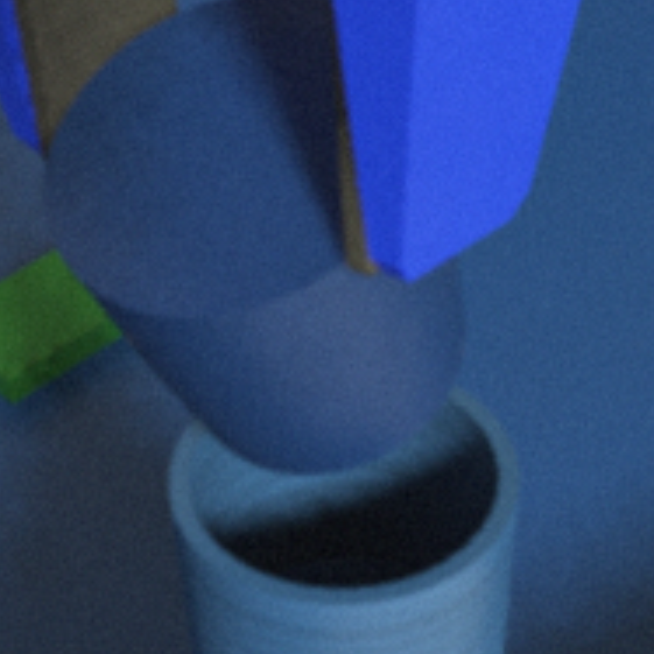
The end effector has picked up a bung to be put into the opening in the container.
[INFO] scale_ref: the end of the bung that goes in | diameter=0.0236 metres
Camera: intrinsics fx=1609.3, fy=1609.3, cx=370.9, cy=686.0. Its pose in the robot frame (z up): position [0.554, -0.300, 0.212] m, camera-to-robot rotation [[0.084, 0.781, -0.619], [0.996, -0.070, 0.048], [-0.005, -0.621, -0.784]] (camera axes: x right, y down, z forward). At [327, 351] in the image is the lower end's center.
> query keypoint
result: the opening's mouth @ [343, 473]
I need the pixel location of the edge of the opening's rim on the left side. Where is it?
[188, 477]

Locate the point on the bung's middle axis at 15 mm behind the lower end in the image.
[266, 222]

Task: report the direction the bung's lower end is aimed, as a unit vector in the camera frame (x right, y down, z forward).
[0.24, 0.38, 0.90]

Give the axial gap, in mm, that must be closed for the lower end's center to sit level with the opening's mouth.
9.6 mm

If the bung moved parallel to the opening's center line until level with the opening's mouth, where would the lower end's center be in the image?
[330, 446]

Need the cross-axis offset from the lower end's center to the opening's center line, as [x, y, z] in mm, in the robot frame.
[3.1, 0.8, 0.0]

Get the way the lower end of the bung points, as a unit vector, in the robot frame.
[-0.24, 0.26, -0.94]

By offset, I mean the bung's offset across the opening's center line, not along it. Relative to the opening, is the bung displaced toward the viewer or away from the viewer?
Away from the viewer

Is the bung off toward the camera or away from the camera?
away from the camera

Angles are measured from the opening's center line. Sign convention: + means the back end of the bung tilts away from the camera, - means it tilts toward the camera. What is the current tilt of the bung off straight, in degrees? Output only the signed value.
-15

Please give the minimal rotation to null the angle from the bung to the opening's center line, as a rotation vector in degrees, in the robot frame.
[-15, -14, 0]

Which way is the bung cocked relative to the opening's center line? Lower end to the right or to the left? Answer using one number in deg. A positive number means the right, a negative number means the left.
14

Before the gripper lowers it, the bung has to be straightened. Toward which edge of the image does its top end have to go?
Right
